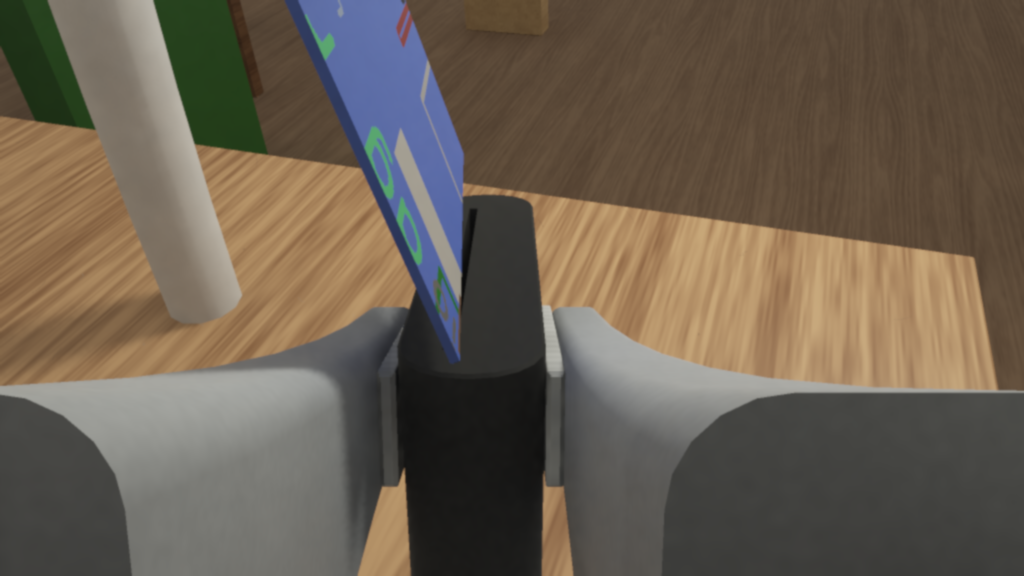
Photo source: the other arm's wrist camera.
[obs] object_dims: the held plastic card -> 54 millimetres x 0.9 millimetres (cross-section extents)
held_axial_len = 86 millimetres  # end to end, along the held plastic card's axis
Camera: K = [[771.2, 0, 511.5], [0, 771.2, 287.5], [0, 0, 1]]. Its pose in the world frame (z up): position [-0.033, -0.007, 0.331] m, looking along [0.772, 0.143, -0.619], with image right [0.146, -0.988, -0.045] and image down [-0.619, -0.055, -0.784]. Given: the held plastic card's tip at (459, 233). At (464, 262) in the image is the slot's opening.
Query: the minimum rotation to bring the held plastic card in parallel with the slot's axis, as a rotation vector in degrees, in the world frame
[16, 12, -5]
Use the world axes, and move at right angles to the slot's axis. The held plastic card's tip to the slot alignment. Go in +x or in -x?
+x
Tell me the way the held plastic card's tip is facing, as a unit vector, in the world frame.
[-0.08, -0.28, -0.96]
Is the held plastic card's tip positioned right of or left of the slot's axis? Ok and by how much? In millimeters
Left, 0.6 mm
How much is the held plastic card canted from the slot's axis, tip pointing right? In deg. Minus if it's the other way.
19
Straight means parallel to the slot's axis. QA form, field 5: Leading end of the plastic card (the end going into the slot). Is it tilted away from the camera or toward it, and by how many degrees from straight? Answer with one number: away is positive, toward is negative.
8°
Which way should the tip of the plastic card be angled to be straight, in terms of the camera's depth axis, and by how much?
Toward the camera, 8°
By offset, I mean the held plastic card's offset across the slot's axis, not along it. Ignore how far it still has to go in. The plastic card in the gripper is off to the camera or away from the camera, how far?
To the camera, 9.6 mm.
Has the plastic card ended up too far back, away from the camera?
No
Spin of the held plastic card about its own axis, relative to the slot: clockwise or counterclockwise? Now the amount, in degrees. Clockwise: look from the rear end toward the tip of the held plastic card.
Counterclockwise, 1 degree
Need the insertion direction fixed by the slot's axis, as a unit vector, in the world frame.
[-0.30, 0.00, -0.95]
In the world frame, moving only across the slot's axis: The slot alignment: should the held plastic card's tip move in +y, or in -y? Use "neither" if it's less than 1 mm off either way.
+y
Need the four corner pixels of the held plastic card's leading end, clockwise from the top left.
(458, 159), (463, 157), (460, 353), (451, 356)
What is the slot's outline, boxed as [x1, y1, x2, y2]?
[442, 209, 477, 346]
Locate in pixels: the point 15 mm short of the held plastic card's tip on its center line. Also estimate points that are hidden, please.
(412, 118)
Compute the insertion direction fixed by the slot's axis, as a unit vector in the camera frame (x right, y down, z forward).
[0.00, 0.93, 0.36]
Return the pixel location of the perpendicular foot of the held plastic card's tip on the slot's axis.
(463, 212)
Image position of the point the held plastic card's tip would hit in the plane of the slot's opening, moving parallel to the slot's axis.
(460, 287)
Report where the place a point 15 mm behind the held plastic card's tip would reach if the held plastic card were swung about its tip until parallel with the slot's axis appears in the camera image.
(455, 107)
